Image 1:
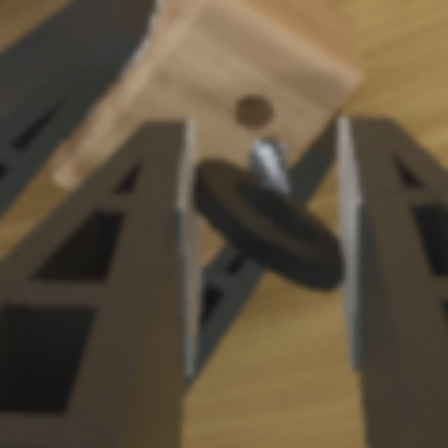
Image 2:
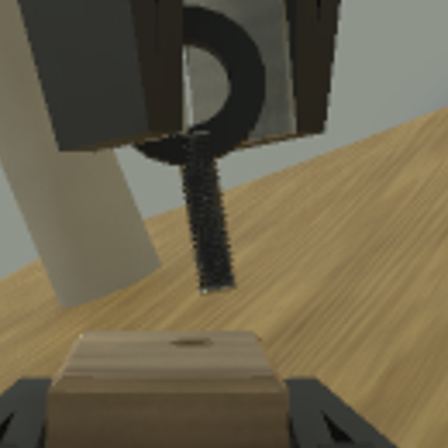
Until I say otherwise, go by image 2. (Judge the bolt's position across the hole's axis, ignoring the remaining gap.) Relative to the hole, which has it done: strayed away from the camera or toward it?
toward

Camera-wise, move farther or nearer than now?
Farther

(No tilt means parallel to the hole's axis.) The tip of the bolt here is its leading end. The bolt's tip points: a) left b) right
b

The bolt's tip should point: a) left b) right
a

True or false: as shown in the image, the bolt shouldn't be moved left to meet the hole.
False

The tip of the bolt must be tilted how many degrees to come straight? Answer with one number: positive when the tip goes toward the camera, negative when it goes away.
-11.5°

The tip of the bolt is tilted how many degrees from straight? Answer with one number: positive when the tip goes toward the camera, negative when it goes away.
+11.5°
